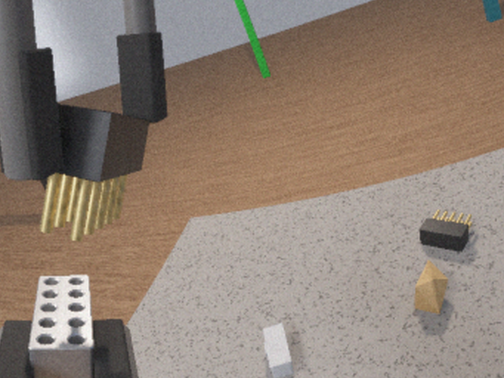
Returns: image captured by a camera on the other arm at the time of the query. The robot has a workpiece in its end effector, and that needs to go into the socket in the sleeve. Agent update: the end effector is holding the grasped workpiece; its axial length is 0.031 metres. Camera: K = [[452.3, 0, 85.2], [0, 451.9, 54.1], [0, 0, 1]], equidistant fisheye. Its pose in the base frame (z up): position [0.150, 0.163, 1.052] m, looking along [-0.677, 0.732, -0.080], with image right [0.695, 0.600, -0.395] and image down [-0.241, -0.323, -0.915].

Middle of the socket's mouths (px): (62, 307)
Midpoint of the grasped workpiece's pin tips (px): (84, 224)
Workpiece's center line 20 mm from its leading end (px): (96, 152)
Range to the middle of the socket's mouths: 13.8 cm
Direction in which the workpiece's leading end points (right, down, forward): [-0.17, 0.98, -0.13]
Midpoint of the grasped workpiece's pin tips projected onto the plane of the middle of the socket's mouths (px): (86, 307)
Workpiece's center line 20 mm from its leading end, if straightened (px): (82, 153)

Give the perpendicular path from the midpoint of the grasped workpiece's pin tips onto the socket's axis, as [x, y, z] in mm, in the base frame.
[-4.9, -4.1, 2.6]

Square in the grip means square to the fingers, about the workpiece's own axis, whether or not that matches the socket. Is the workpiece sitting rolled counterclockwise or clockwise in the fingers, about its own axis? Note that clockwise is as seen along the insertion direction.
Counterclockwise

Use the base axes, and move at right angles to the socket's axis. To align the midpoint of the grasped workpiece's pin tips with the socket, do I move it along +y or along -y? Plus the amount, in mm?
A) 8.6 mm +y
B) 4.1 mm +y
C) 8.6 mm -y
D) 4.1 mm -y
D

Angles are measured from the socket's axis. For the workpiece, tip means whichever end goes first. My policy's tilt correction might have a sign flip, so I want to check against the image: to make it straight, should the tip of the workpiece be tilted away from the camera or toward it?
The tip should be tilted away from the camera.

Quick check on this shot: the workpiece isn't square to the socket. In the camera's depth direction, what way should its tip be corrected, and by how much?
Away from the camera, 8°

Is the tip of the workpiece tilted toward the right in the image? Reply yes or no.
no

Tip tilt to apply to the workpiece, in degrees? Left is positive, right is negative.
-11°

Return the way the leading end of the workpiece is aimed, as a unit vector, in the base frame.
[-0.26, -0.51, -0.82]

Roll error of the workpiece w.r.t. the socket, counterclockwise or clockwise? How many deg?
22° clockwise

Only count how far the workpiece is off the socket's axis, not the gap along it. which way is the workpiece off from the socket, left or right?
right

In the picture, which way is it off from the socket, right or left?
right

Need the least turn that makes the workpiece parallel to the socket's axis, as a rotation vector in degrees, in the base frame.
[13, -3, -2]

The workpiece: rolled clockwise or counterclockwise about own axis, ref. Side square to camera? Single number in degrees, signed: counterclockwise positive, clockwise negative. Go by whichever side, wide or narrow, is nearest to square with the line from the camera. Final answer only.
-18
